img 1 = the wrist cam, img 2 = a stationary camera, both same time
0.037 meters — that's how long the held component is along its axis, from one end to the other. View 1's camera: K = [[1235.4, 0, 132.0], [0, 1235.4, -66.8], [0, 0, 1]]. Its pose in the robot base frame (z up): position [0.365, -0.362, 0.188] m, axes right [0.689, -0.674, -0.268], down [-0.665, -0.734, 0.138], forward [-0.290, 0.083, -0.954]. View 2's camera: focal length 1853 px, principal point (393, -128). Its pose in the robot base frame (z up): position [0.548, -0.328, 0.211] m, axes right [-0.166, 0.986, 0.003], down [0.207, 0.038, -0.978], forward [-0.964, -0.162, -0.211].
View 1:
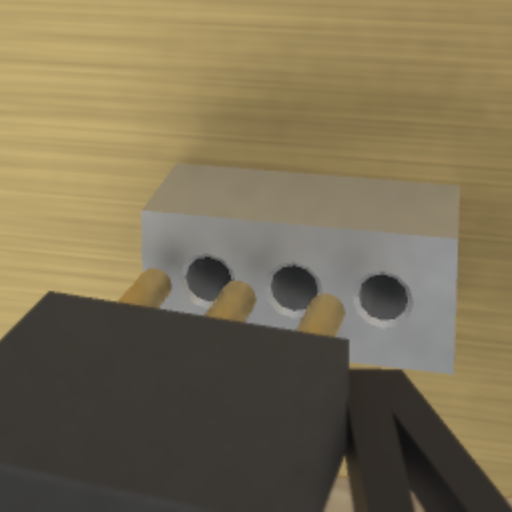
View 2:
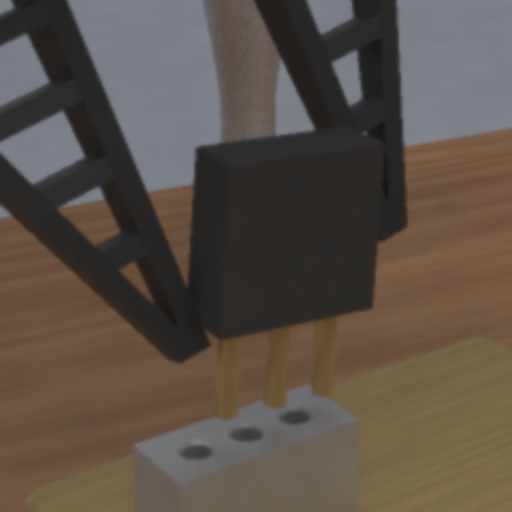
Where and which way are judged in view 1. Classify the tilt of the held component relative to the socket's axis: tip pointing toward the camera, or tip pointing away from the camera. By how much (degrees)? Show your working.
Tip at (239, 296)
30 mm back along its center line: (115, 483)
If it were straight, that would be at (155, 484)
The difference has a component of 17.7 px away from the camera
At about 13.14 px/mm, that's 17.7 / 13.14 = 1.3 mm
Its tail end leans asin(1.3 / 30) = 2° that way, so its tip points toward the camera
So: toward, 2°
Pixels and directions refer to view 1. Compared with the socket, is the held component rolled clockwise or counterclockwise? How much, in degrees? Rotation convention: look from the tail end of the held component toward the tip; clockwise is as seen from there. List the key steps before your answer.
Across its tip, its midline runs from (141, 281) to (343, 313)
Matched to the socket, that would run from (141, 282) to (343, 312)
So it's rolled about 0°
So: 0°
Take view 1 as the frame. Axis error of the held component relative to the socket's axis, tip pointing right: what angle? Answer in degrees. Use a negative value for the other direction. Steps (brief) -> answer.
Tip at (239, 296)
30 mm back along its center line: (115, 483)
If it were straight, that would be at (155, 484)
The difference has a component of 38.7 px left
At about 15.13 px/mm, that's 38.7 / 15.13 = 2.6 mm
Its tail end leans asin(2.6 / 30) = 5° that way, so its tip points right
So: 5
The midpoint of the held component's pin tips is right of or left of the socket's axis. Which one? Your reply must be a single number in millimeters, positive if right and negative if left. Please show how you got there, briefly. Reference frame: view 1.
Tip at (239, 296), socket at (293, 290)
Gap along the axis ≈ 3.0 mm
Pushed straight in, it lands at (245, 283)
Its miss has a component of 47.5 px left
Scale that way ≈ 11.14 px/mm
Offset = 47.5 / 11.14 = 4.3 mm
So: -4.3
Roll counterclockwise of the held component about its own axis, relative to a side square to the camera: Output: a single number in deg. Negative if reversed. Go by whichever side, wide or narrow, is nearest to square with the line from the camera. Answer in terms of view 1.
30
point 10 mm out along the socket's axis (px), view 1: (276, 339)
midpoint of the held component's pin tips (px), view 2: (274, 403)
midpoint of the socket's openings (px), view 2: (247, 432)
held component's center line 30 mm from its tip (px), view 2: (288, 195)
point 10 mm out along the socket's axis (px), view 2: (246, 365)
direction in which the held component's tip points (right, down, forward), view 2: [-0.07, 0.99, 0.14]
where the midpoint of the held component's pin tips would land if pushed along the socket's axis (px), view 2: (275, 423)
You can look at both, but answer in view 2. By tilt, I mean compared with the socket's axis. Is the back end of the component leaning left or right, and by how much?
Right, 4°
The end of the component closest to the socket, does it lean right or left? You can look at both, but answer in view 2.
It leans left.
